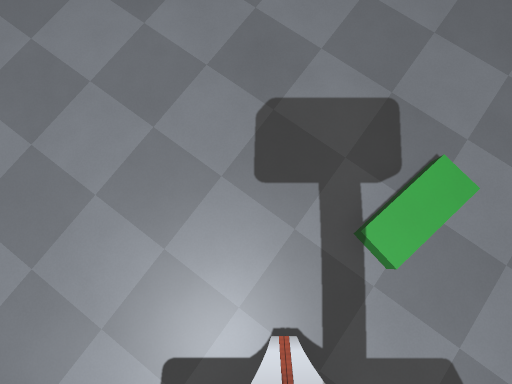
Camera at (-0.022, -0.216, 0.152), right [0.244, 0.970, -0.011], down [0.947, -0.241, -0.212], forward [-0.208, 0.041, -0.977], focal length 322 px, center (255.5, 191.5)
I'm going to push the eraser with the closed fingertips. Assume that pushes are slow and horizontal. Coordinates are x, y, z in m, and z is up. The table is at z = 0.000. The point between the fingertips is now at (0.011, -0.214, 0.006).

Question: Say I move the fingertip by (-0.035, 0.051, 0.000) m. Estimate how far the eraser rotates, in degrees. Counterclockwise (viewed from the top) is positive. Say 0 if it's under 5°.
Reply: -6
